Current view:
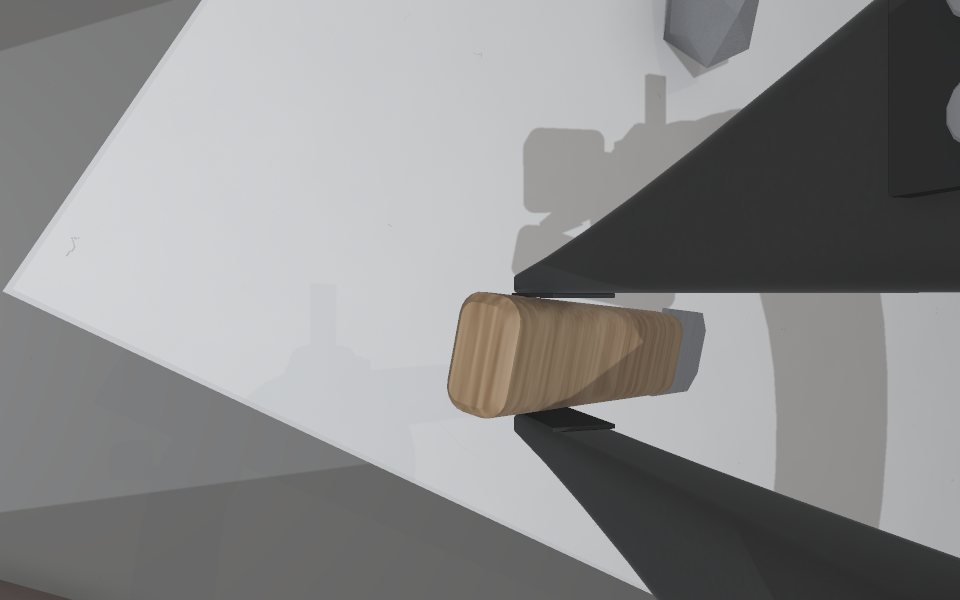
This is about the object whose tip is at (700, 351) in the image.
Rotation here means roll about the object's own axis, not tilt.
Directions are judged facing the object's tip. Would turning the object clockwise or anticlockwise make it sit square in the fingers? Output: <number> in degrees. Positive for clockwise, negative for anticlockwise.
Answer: 10

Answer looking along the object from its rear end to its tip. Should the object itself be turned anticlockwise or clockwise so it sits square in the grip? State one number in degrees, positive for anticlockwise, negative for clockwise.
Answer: 10

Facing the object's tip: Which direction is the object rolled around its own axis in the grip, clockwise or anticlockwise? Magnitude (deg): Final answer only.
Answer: 10 degrees anticlockwise

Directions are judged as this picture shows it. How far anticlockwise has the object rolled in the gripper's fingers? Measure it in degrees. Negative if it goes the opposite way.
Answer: -10
